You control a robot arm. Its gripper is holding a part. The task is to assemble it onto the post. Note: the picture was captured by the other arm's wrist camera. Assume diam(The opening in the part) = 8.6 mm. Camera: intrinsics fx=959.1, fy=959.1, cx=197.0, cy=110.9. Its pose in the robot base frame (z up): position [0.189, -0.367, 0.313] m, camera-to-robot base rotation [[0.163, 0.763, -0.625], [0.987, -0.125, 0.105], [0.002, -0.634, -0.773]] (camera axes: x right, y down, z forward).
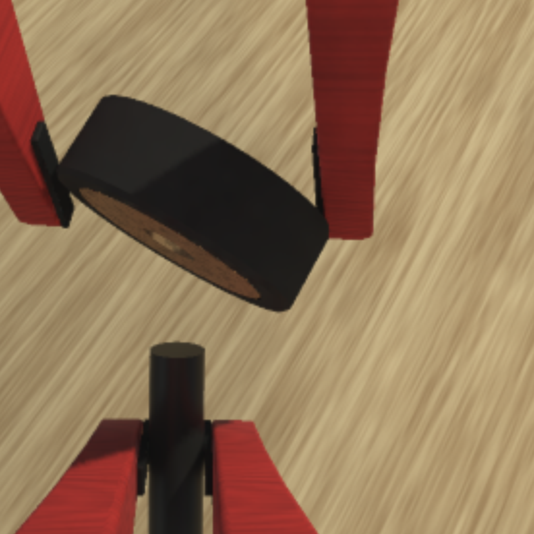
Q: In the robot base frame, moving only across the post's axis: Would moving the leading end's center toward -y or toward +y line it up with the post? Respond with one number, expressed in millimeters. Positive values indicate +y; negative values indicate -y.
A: 1
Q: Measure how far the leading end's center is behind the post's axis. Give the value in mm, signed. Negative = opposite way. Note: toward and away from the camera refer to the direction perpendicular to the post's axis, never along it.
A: 0
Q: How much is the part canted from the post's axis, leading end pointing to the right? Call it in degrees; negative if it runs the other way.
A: -30
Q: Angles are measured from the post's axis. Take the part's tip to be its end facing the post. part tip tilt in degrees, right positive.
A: -30
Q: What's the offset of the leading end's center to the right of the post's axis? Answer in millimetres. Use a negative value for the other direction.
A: -1
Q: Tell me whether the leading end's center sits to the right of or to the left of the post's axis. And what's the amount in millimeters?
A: Left, 1 mm
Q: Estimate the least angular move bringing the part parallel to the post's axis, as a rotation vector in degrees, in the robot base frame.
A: [23, 14, 22]
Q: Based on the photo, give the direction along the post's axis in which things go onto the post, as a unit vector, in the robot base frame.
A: [0.74, -0.13, -0.66]
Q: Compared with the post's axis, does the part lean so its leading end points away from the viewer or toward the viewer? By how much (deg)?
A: Toward, 18°
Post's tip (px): [177, 349]
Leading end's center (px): [168, 244]
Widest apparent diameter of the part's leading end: 273 px
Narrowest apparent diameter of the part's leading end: 34 px
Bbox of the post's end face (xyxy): [149, 341, 204, 357]
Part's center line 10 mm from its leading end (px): [203, 186]
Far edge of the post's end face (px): [177, 341]
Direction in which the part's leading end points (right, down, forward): [-0.50, 0.83, -0.25]
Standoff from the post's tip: 15 mm
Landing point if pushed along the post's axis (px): [167, 348]
